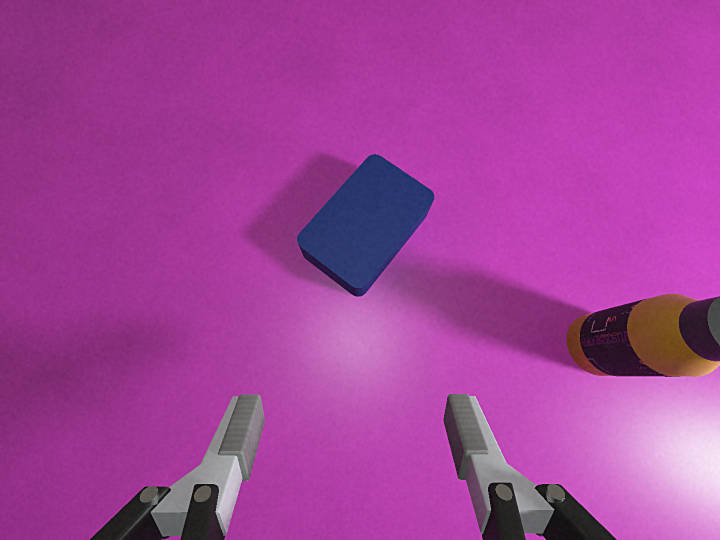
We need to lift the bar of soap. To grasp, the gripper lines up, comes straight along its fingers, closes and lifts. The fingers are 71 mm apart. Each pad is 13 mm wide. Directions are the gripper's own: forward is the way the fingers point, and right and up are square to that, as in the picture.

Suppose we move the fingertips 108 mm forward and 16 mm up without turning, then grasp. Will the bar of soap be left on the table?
Yes

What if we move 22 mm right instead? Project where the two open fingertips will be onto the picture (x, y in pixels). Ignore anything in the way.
(320, 407) and (501, 407)

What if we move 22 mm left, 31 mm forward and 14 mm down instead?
(236, 375) and (383, 374)
